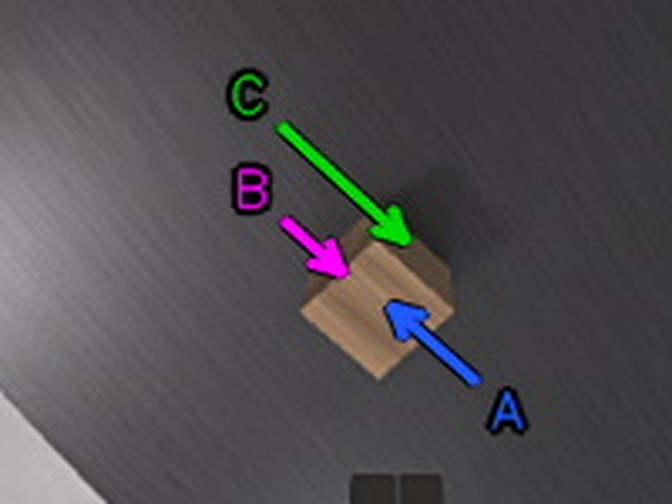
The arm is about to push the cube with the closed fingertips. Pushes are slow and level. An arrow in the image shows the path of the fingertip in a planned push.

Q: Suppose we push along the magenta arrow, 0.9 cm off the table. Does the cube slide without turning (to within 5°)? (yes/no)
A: no
